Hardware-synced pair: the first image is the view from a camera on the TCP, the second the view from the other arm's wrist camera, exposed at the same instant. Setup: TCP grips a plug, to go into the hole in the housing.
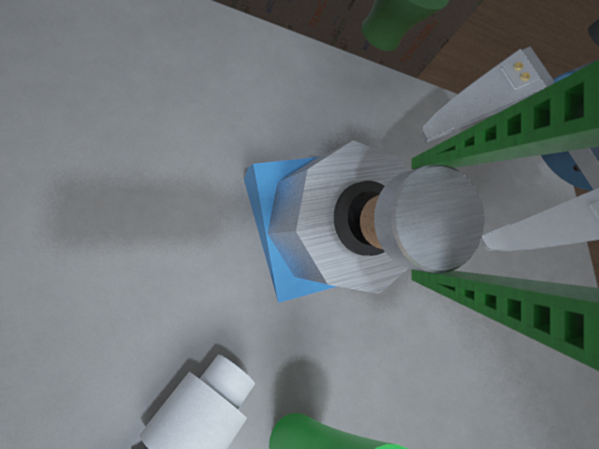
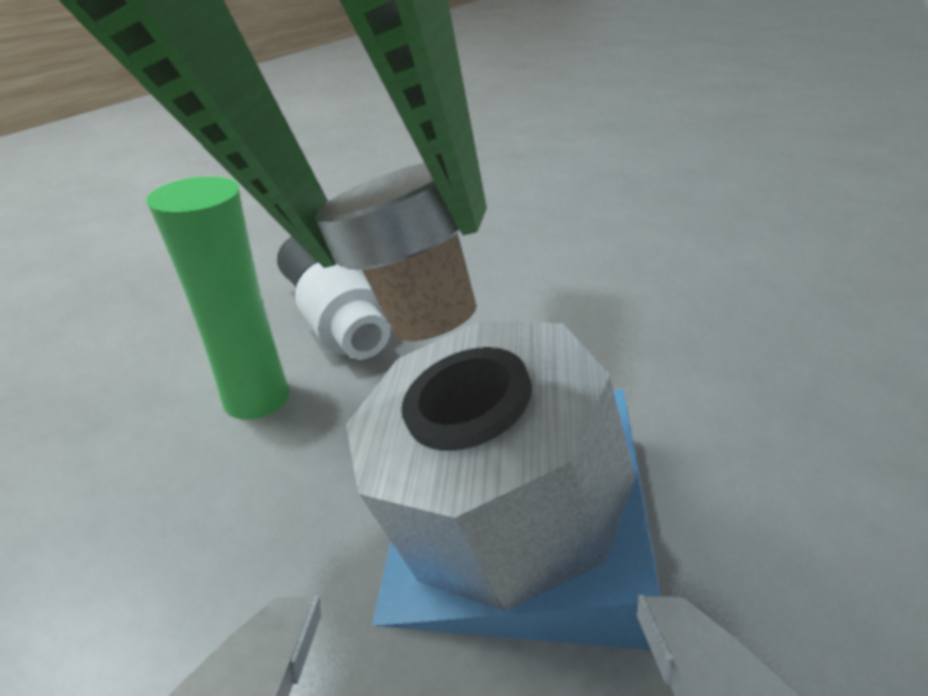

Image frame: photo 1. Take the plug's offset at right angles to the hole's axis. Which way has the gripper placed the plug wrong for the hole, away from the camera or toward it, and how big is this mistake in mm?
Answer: Toward the camera, 7.6 mm.
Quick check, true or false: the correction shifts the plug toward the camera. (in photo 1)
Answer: False
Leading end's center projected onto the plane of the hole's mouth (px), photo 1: x=359, y=224
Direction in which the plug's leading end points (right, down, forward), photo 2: [0.31, 0.84, 0.45]
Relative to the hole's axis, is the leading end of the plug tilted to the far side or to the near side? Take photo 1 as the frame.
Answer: Far side
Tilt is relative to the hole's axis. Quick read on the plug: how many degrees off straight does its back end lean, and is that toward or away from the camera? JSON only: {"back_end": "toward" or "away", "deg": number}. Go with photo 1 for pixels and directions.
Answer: {"back_end": "toward", "deg": 7}
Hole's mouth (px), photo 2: x=463, y=389
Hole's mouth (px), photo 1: x=371, y=218
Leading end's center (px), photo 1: x=385, y=221
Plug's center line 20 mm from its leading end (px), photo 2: x=410, y=253
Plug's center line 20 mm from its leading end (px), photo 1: x=410, y=220
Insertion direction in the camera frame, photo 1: [-0.40, 0.05, 0.92]
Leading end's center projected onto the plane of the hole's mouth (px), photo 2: x=460, y=373
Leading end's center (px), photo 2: x=435, y=318
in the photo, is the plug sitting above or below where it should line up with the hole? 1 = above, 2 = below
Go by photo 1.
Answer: 2
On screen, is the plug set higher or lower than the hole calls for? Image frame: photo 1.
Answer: lower
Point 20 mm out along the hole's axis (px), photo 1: x=396, y=215
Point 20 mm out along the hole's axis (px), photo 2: x=439, y=336
